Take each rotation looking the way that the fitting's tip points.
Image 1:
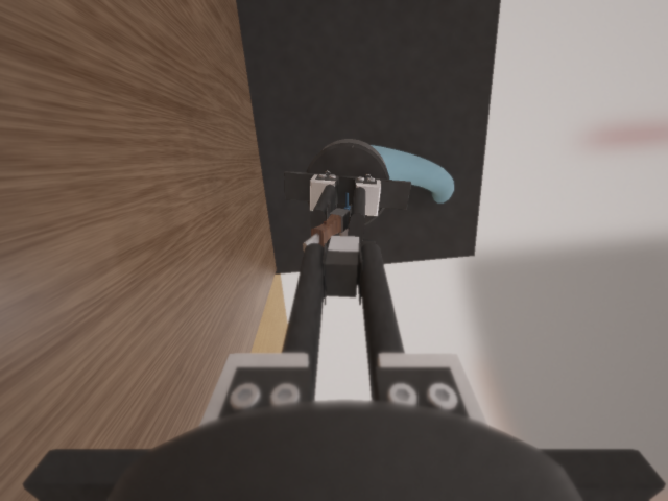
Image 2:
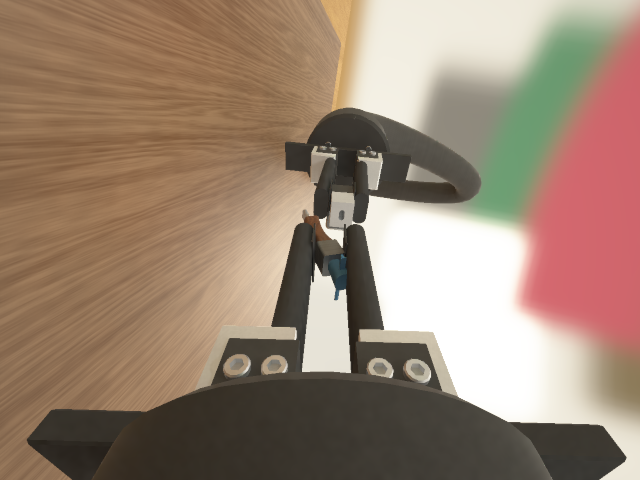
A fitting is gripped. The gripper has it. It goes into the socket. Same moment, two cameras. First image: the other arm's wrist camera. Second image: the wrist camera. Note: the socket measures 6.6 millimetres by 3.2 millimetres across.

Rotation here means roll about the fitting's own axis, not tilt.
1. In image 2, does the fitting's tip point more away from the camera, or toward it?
away
